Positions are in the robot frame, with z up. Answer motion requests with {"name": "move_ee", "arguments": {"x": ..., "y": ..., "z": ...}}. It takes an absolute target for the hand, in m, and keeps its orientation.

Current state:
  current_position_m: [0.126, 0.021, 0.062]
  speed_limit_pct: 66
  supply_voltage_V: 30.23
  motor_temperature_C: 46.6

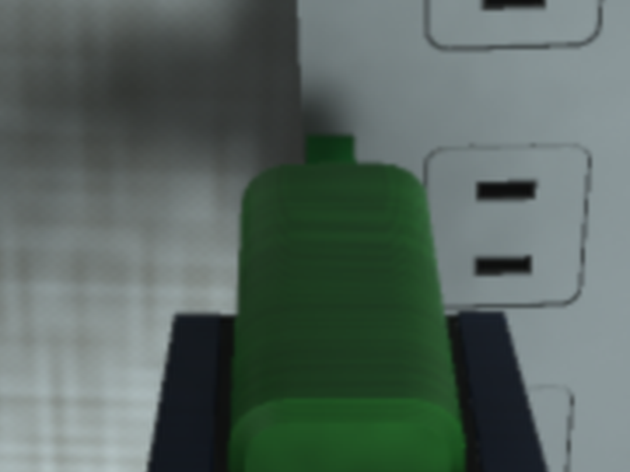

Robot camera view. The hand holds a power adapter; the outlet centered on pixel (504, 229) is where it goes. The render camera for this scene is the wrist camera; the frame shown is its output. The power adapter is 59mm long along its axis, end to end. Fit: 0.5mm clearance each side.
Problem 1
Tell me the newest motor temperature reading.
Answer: 46.6 C
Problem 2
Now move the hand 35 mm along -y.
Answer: {"name": "move_ee", "arguments": {"x": 0.126, "y": -0.014, "z": 0.062}}
